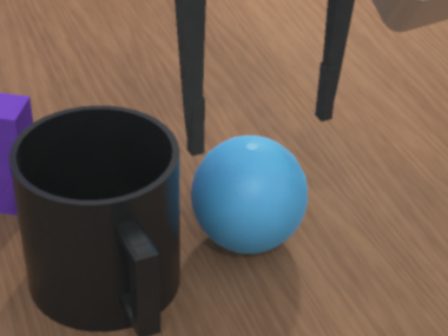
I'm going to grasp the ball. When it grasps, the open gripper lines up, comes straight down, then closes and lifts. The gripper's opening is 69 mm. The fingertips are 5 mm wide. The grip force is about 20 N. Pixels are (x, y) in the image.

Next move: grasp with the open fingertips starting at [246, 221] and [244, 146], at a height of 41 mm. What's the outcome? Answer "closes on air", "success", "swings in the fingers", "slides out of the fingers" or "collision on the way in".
success
